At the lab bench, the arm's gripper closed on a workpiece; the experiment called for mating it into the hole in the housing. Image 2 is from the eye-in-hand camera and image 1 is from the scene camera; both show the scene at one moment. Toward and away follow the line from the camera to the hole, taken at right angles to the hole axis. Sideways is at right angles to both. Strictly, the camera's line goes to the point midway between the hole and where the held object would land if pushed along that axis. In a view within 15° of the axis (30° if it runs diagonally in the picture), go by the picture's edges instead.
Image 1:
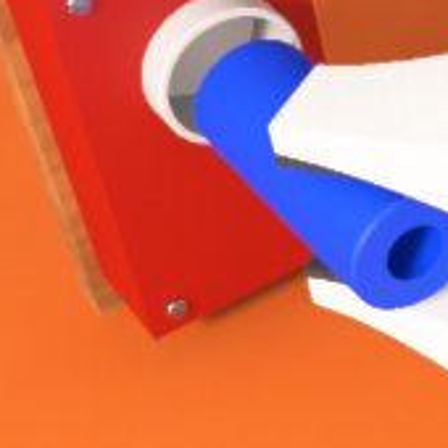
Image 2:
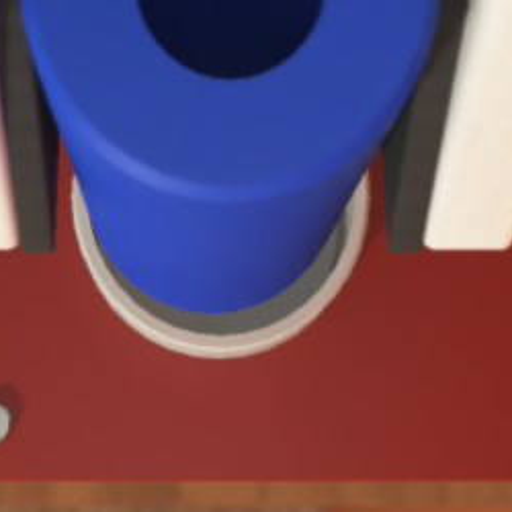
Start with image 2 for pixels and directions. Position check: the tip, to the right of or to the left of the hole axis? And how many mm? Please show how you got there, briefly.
Tip at (213, 179), hole at (221, 197)
Gap along the axis ≈ 8.4 mm
Pushed straight in, it lands at (211, 197)
Its miss has a component of 9.4 px to the left
Scale that way ≈ 10.79 px/mm
Offset = 9.4 / 10.79 = 0.9 mm
=> Left, 0.9 mm
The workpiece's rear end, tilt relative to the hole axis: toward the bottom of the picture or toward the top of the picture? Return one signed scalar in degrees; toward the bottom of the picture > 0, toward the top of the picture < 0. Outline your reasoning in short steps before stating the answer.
Tip at (213, 179)
50 mm back along its center line: (228, 2)
If it were straight, that would be at (227, 3)
The difference has a component of 0.4 px toward the top of the picture
At about 19.29 px/mm, that's 0.4 / 19.29 = 0.0 mm
Its rear end leans asin(0.0 / 50) = 0° that way
=> 0
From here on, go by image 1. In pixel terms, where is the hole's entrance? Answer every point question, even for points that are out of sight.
(233, 78)
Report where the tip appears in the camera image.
(254, 95)
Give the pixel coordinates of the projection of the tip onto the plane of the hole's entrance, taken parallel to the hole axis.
(232, 74)
